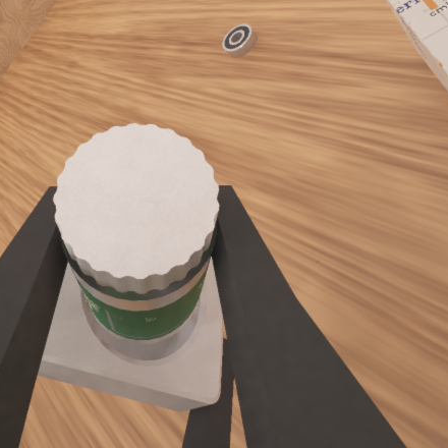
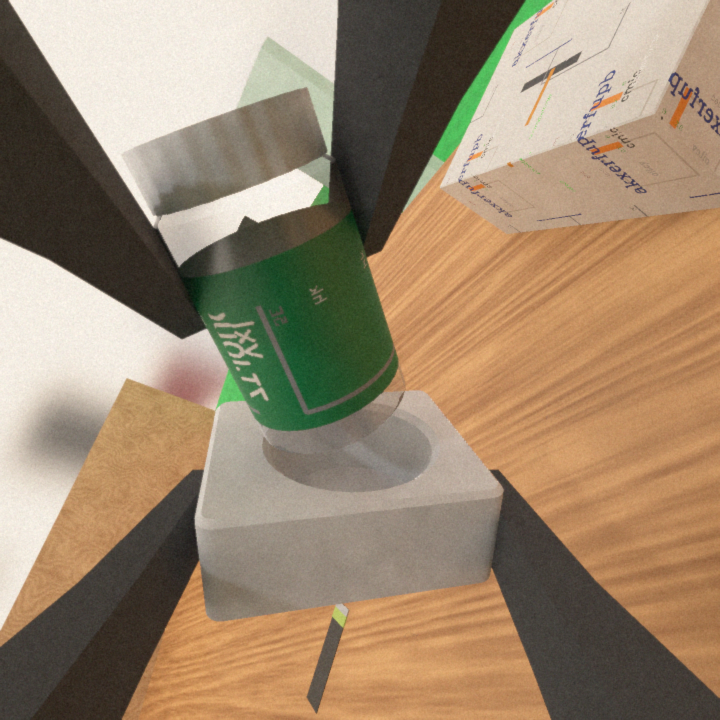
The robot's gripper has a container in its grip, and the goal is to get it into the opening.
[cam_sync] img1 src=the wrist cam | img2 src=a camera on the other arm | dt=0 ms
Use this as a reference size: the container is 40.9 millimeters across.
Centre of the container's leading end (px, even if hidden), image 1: (143, 280)
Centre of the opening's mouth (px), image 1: (146, 289)
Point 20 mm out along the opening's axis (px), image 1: (165, 272)
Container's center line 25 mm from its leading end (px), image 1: (141, 258)
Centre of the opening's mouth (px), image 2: (351, 438)
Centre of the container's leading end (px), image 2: (335, 406)
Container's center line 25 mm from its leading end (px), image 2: (302, 327)
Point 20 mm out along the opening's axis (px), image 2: (352, 374)
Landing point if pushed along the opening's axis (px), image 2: (334, 442)
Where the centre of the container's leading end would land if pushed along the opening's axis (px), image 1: (133, 289)
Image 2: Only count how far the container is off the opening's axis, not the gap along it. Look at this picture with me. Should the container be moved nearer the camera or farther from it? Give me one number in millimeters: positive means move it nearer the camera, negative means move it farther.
-2 mm
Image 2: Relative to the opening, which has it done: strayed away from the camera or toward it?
toward
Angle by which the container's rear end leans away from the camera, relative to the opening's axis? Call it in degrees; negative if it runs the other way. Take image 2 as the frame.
-9.4
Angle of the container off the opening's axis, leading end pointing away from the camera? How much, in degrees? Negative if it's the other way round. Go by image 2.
9.4
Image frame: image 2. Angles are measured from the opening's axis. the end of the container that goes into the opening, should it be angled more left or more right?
left
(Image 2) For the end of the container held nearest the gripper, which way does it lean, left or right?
left
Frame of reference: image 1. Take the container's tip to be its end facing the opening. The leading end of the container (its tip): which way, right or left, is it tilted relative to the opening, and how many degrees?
Right, 21.0°
